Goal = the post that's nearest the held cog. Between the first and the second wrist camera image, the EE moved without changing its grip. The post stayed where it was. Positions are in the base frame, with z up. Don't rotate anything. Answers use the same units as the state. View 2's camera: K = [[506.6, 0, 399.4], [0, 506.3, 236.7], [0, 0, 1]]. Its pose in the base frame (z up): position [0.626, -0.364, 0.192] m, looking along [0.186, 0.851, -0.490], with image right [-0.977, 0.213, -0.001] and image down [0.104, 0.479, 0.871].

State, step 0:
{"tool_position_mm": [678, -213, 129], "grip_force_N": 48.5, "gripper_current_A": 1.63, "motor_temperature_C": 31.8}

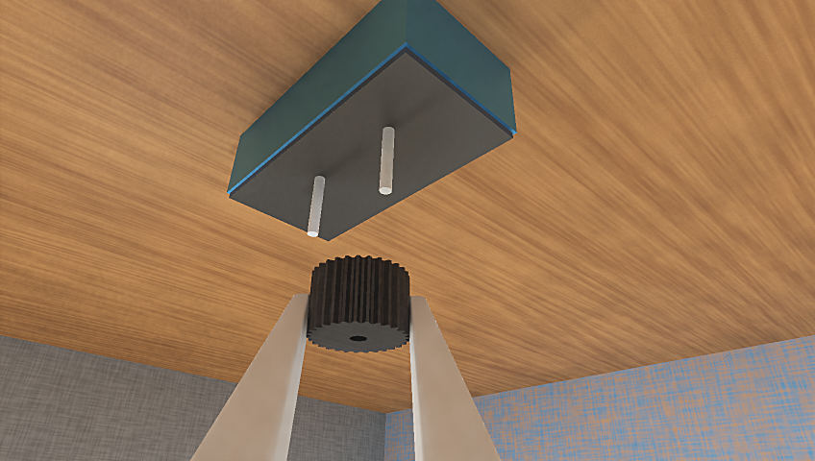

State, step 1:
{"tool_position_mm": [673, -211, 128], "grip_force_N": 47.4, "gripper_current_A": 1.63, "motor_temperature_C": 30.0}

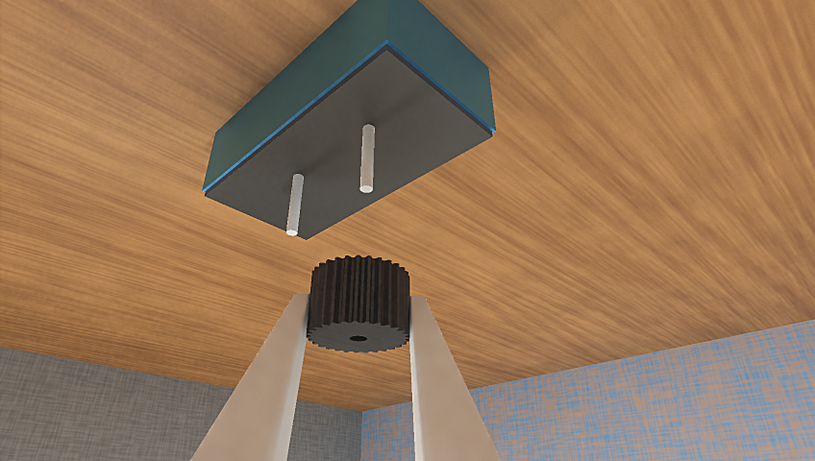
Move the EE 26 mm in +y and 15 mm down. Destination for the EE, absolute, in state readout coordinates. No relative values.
[673, -185, 113]
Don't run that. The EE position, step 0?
[678, -213, 129]
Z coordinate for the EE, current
128 mm
